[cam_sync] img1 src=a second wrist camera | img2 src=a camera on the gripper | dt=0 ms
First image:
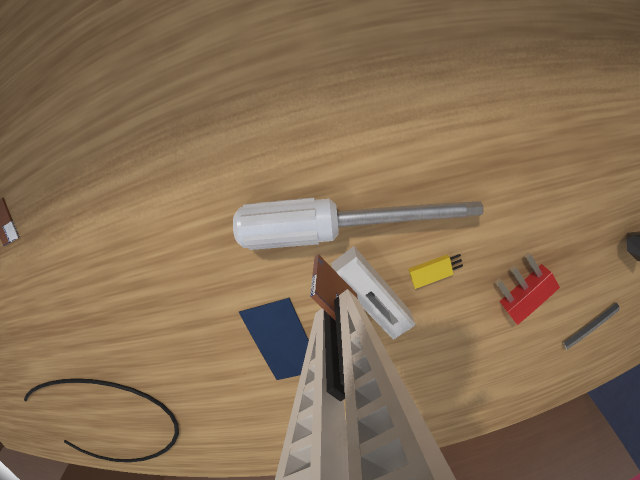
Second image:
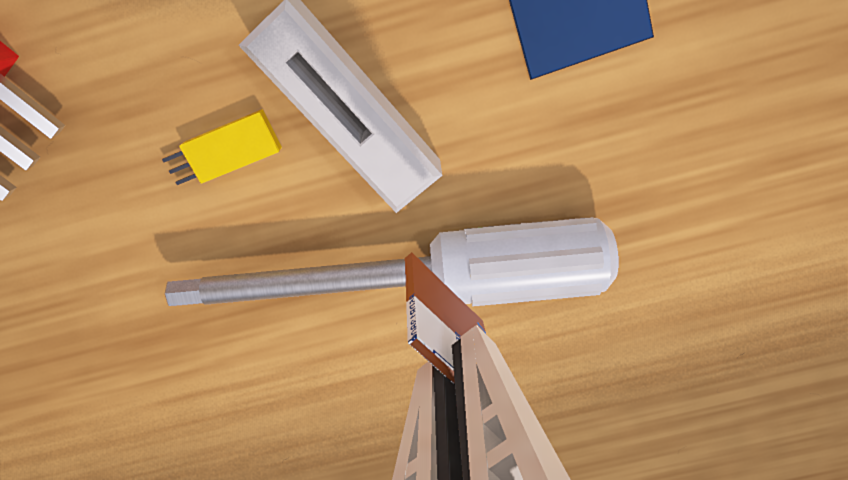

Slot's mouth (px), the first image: (382, 309)
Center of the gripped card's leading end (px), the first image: (336, 275)
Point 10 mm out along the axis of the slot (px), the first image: (385, 319)
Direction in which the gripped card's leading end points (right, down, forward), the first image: [0.03, -0.35, 0.94]
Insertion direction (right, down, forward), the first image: [0.01, -0.38, 0.93]
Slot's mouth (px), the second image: (329, 99)
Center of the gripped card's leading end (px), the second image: (444, 289)
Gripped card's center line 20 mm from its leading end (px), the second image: (452, 341)
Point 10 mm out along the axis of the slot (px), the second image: (324, 108)
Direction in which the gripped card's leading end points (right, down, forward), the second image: [-0.05, -0.43, 0.90]
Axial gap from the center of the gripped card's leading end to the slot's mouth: 29.9 mm
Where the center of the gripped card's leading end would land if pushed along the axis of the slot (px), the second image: (439, 235)
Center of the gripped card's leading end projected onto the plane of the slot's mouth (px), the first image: (333, 246)

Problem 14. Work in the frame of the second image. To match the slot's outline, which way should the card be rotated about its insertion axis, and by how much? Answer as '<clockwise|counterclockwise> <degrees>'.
clockwise 2

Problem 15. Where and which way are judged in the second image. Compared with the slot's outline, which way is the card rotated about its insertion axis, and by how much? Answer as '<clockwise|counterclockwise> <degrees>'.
counterclockwise 2

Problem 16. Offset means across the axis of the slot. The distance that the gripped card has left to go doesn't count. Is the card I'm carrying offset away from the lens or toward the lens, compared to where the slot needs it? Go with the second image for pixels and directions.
It's offset away from the lens.

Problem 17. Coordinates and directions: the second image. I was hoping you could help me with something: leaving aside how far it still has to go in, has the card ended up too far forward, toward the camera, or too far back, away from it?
back

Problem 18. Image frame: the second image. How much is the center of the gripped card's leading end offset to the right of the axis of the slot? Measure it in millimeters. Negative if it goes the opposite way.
31.4

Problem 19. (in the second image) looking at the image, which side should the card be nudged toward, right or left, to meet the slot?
left

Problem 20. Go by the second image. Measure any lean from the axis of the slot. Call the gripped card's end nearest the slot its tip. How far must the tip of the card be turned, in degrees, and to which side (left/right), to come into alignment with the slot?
2 degrees, right

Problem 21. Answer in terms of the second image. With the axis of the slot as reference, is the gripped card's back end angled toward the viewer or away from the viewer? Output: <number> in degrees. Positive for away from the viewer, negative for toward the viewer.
1

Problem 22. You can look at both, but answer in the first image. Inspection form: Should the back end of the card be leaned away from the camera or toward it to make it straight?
The back end should be leaned 2° away from the camera.

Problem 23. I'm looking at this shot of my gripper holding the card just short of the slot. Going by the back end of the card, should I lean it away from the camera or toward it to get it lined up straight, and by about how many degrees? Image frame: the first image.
Away from the camera, 2°
